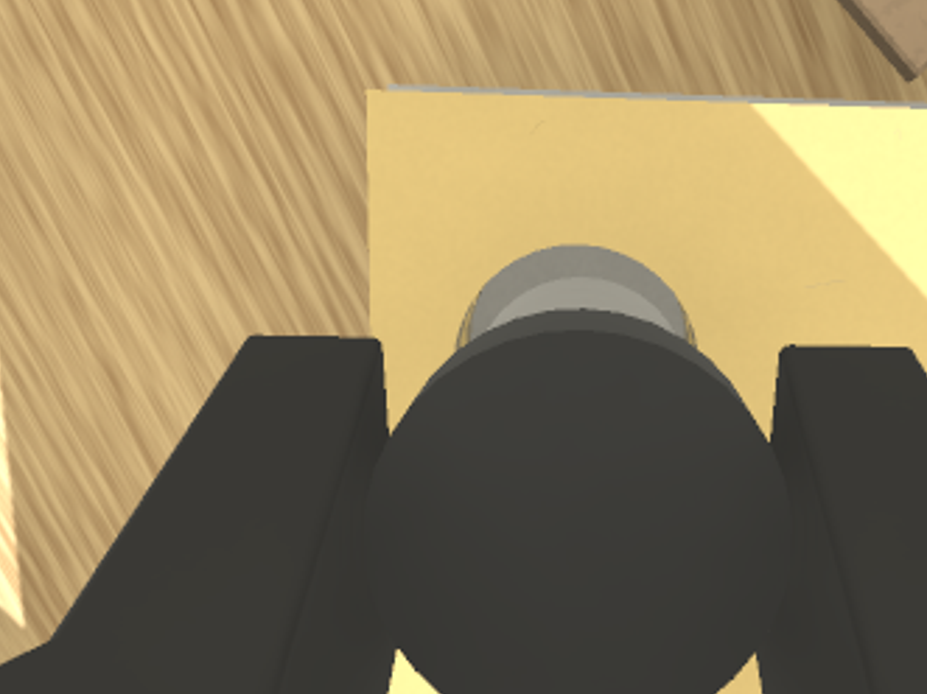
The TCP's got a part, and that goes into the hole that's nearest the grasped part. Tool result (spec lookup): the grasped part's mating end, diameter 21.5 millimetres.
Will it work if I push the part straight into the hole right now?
Yes. It's lined up and straight, so push it straight in.
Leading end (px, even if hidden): (580, 384)
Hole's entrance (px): (576, 370)
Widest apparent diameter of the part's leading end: 192 px
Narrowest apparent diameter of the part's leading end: 189 px
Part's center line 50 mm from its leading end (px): (578, 513)
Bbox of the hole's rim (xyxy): [454, 245, 698, 488]
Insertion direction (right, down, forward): [-0.01, -0.29, 0.96]
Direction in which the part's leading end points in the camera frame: [-0.02, -0.29, 0.96]
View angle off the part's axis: 9.7°
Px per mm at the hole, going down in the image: 9.8

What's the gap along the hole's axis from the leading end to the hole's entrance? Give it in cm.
Can't tell exactly when looking along the axis: probably 0.00 to 1.20 cm. A side view would settle it.
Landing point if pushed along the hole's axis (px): (581, 381)
